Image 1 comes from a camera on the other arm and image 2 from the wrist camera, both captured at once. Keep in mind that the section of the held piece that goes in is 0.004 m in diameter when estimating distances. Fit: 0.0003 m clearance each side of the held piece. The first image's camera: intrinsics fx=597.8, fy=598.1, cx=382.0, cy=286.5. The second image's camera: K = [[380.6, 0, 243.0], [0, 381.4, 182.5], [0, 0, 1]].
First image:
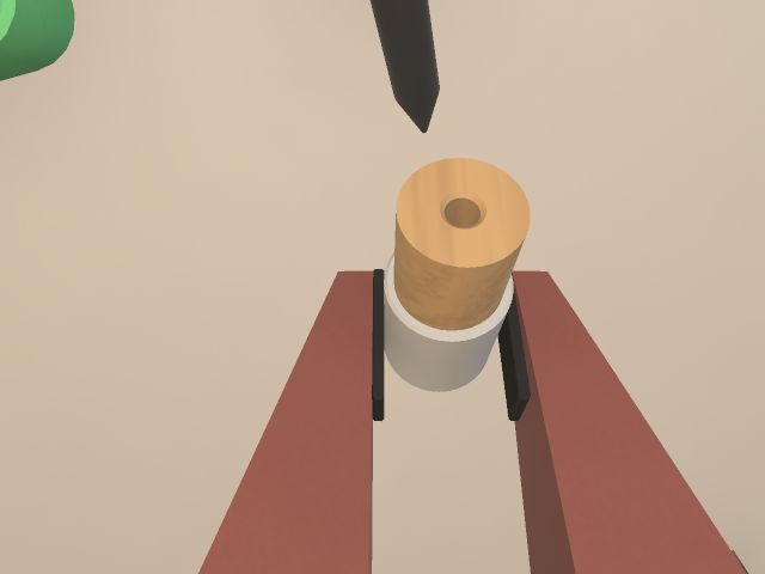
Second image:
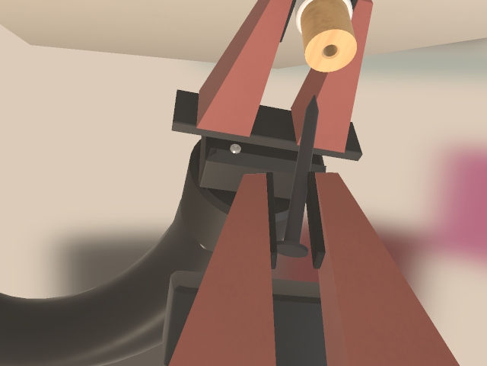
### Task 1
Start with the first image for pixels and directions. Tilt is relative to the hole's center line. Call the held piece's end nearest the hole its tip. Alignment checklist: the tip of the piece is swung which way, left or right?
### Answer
right

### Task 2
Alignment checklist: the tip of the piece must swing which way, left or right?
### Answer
left

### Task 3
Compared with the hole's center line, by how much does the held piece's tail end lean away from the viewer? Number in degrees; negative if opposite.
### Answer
-9.7

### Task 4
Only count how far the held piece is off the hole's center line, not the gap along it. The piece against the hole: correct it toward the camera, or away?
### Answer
away

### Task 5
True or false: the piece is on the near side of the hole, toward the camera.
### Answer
True
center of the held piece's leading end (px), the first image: (424,130)
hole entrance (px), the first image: (463,209)
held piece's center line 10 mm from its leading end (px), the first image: (410,58)
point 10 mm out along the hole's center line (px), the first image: (473,156)
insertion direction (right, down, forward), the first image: [0.00, 0.48, 0.88]
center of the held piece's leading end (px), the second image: (314,95)
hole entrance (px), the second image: (330,51)
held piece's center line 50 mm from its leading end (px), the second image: (290,250)
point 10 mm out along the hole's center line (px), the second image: (334,72)
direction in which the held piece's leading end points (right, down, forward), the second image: [0.21, -0.87, 0.45]
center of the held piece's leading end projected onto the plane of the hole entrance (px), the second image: (308,57)
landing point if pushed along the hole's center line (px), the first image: (415,234)
